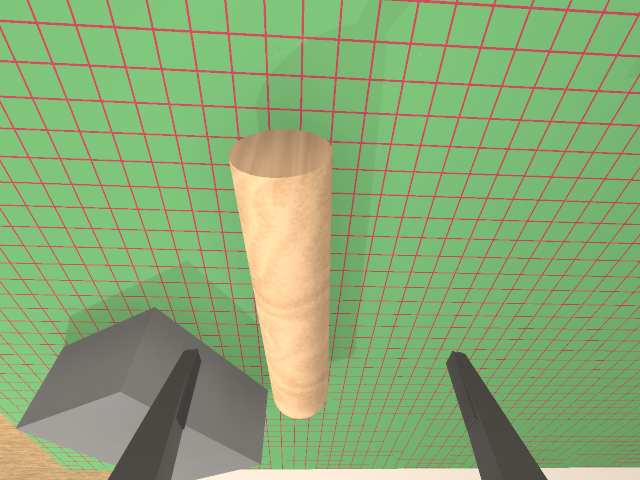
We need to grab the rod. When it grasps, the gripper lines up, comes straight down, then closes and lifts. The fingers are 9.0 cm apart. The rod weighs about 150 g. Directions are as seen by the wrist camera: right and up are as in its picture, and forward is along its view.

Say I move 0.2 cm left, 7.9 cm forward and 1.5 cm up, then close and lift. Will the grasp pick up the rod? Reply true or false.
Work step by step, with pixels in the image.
Open fingertips: (242, 284) and (397, 287)
Their height above the table: 1.2 cm
Way in: clear.
The fingers overlap it by 2.9 cm from their tips.
Width at the pads: 4.0 cm
Once gripped, the pads press on it head-on.
Weight: about 150 g
Center of mass: (293, 307), 0.9 cm horizontally from the middle of where it's gripped
The pads can hold that.
Answer: true
